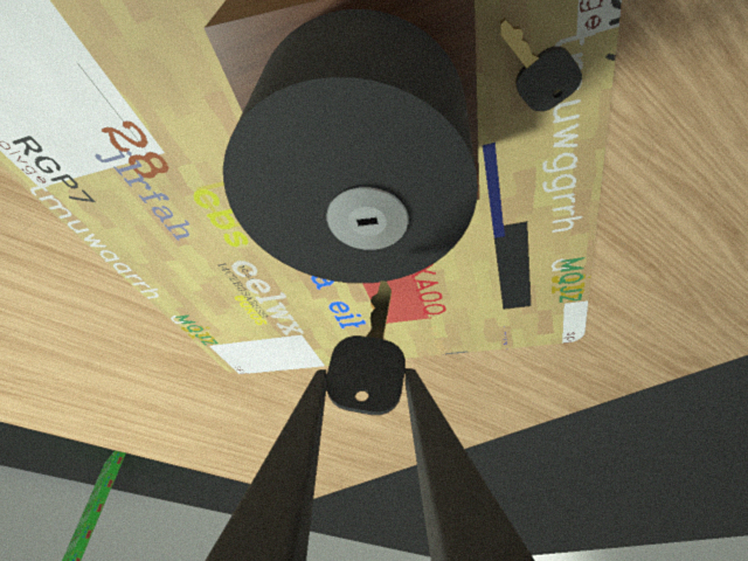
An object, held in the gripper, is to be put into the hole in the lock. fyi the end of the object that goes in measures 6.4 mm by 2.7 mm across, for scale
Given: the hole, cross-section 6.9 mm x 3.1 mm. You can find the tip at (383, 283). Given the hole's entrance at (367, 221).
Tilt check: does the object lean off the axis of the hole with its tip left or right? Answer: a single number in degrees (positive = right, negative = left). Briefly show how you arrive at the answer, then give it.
Tip at (383, 283)
30 mm back along its center line: (367, 365)
If it were straight, that would be at (379, 360)
The difference has a component of 10.7 px left
At about 3.33 px/mm, that's 10.7 / 3.33 = 3.2 mm
Its tail end leans asin(3.2 / 30) = 6° that way, so its tip points right
Final answer: 6
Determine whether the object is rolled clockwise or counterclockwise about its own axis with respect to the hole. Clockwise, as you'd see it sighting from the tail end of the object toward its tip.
clockwise
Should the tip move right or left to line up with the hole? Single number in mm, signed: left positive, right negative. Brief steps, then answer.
Tip at (383, 283), hole at (367, 221)
Gap along the axis ≈ 10.1 mm
Pushed straight in, it lands at (384, 261)
Its miss has a component of 20.7 px right
Scale that way ≈ 2.95 px/mm
Offset = 20.7 / 2.95 = 7.0 mm
Final answer: 7.0
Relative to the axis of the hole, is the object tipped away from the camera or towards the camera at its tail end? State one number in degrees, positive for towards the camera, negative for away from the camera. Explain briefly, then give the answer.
Tip at (383, 283)
30 mm back along its center line: (367, 365)
If it were straight, that would be at (379, 360)
The difference has a component of 7.2 px away from the camera
At about 1.66 px/mm, that's 7.2 / 1.66 = 4.3 mm
Its tail end leans asin(4.3 / 30) = 8° that way, so its tip points towards the camera
Final answer: -8
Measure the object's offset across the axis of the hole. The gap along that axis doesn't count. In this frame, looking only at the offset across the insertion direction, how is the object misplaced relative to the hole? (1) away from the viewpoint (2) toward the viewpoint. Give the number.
1
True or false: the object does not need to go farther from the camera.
True
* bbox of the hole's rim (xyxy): [355, 216, 378, 226]
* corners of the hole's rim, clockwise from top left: (355, 219), (376, 216), (378, 224), (358, 226)
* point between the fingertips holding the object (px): (365, 375)
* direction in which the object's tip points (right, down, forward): [0.19, -0.84, 0.51]
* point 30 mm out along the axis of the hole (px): (359, 294)
